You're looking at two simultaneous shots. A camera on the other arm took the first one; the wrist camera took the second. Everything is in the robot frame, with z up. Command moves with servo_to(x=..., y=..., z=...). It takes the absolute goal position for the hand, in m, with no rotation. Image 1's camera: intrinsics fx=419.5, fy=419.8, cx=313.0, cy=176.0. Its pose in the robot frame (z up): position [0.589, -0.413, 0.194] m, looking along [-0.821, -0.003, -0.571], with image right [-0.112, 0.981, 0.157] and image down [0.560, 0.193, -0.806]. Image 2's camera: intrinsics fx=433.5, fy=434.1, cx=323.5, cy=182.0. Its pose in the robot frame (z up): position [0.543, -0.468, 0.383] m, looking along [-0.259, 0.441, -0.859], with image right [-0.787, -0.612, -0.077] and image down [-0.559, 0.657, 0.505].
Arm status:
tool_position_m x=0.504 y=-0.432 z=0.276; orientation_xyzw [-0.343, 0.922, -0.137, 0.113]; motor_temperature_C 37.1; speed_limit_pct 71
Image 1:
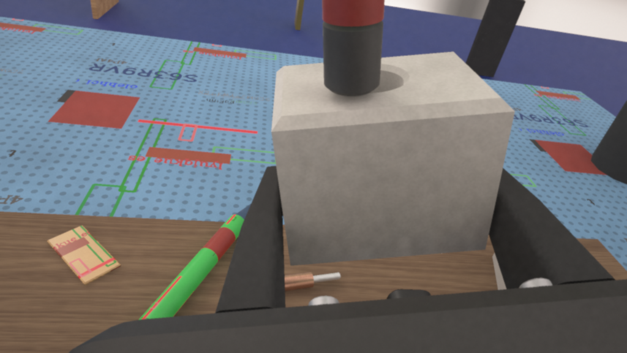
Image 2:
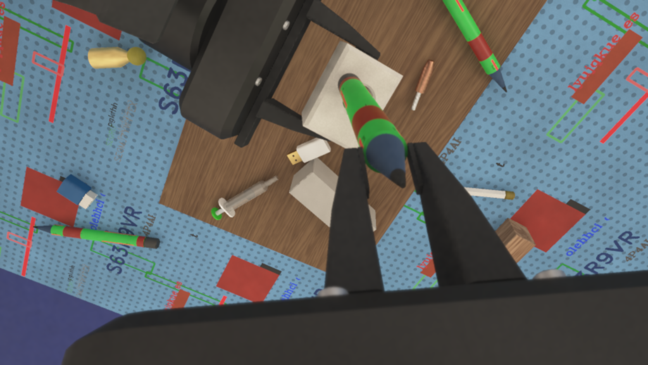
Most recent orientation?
[-0.343, 0.922, -0.137, 0.113]
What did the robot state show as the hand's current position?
x=0.504 y=-0.432 z=0.276
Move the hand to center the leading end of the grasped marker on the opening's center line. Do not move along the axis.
servo_to(x=0.494, y=-0.429, z=0.277)
